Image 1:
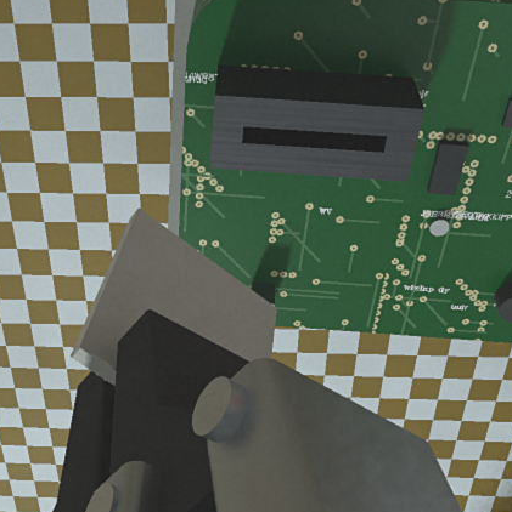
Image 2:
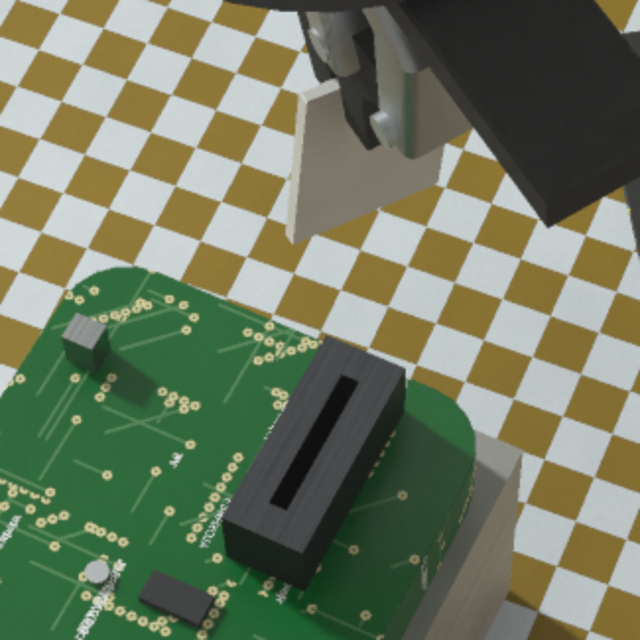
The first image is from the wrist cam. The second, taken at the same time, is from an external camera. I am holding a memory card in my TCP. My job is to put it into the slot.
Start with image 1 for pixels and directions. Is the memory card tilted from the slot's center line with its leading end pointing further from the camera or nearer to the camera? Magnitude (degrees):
further, 4°

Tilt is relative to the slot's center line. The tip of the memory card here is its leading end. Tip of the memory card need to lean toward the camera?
Yes

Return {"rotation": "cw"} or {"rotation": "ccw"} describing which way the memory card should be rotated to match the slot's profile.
{"rotation": "ccw"}

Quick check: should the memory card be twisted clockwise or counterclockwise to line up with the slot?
counterclockwise

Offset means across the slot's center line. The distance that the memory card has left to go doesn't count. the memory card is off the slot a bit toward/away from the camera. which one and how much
toward, 2 mm

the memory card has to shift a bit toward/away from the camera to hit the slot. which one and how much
away, 2 mm

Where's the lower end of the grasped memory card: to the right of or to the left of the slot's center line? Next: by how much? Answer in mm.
left, 17 mm

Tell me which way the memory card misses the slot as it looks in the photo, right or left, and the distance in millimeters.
Left, 17 millimeters

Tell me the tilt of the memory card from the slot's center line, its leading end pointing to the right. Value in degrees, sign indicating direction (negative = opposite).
+4
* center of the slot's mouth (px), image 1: [314, 139]
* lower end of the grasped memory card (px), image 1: [205, 263]
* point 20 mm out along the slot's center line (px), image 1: [320, 196]
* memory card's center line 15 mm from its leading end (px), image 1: [189, 324]
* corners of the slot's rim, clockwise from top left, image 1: [243, 126], [387, 136], [383, 152], [242, 143]
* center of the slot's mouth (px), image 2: [314, 441]
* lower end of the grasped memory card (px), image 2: [362, 209]
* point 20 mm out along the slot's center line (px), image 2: [311, 377]
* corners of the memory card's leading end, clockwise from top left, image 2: [285, 234], [430, 173], [437, 184], [292, 245]
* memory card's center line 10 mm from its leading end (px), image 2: [368, 166]
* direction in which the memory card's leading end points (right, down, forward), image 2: [-0.10, 0.51, 0.86]
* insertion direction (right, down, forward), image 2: [-0.01, 0.47, 0.88]
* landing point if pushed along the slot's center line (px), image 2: [365, 355]
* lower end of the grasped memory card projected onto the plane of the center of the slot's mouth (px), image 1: [216, 132]

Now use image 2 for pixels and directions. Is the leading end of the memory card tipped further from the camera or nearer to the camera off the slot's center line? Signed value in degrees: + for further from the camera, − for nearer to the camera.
-3

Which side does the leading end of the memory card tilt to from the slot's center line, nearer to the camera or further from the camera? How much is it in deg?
nearer, 3°

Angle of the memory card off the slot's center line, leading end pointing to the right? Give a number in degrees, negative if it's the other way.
-5

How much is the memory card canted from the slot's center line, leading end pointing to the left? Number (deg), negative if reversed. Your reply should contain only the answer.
+5
